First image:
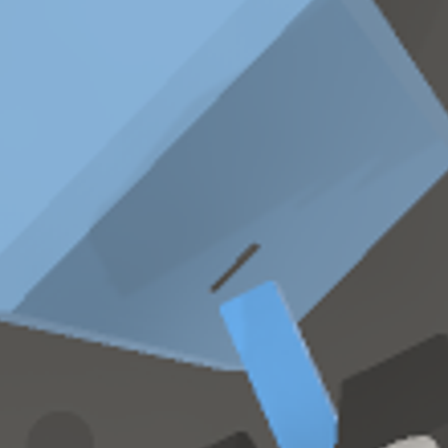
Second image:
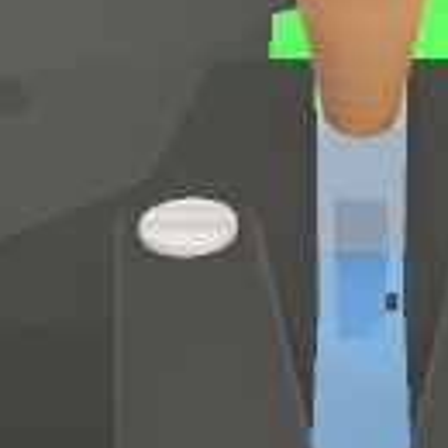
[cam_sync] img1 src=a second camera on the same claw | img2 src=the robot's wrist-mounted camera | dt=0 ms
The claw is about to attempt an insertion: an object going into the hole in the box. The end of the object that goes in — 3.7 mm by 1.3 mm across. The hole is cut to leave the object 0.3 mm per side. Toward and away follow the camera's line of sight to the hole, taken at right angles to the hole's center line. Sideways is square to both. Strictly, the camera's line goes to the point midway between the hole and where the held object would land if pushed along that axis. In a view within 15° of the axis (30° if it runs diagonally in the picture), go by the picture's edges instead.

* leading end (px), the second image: (361, 333)
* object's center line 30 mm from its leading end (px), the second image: (361, 69)
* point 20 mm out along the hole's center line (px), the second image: (280, 157)
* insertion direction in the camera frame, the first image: [-0.68, -0.69, 0.24]
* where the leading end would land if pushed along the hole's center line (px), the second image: (373, 352)
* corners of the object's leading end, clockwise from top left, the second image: (337, 326), (384, 326), (384, 340), (337, 340)
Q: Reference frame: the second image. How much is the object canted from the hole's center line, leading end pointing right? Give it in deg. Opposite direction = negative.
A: -16.9
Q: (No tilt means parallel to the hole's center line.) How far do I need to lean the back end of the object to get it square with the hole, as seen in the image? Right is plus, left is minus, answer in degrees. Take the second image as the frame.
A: -16.9°
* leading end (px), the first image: (247, 293)
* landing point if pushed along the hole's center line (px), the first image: (214, 259)
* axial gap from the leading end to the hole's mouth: 3.0 mm
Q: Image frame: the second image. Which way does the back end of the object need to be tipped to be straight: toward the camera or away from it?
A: The back end needs to be tipped away from the camera.
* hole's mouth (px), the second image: (373, 305)
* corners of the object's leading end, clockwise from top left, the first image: (217, 305), (271, 278), (277, 281), (223, 308)
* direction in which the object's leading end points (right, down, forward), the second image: [0.00, 0.60, 0.80]
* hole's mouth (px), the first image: (234, 268)
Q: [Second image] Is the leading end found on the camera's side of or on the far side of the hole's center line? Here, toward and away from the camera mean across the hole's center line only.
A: camera's side
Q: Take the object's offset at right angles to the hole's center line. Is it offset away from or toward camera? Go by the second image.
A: Toward
